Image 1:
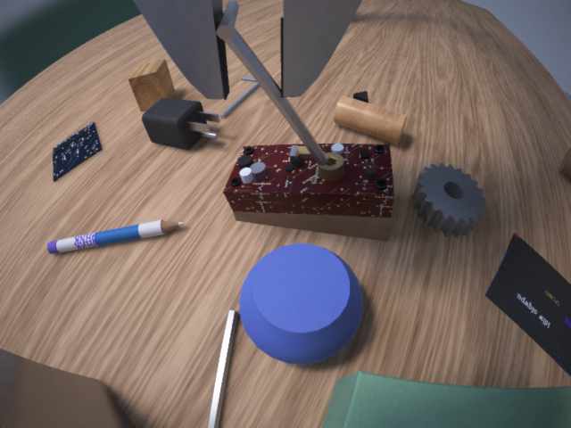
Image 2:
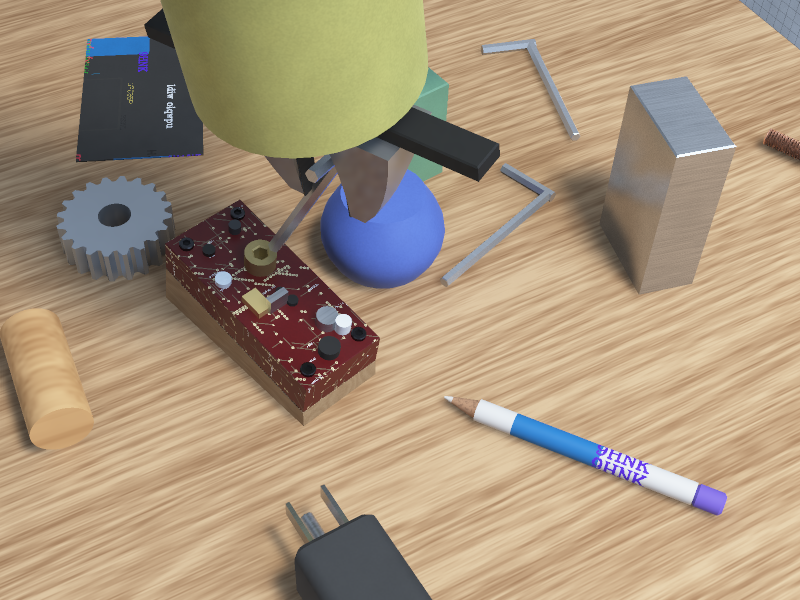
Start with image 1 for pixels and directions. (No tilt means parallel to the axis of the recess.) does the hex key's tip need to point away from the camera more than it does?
no
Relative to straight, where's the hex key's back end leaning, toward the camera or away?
It's leaning toward the camera.
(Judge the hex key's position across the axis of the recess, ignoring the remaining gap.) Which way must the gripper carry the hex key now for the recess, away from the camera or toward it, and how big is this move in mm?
Away from the camera, 3.3 mm.
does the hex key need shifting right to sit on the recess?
yes
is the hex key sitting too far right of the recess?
no
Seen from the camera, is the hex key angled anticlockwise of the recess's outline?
Yes
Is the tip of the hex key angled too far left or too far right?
Too far right
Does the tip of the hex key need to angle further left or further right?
Further left
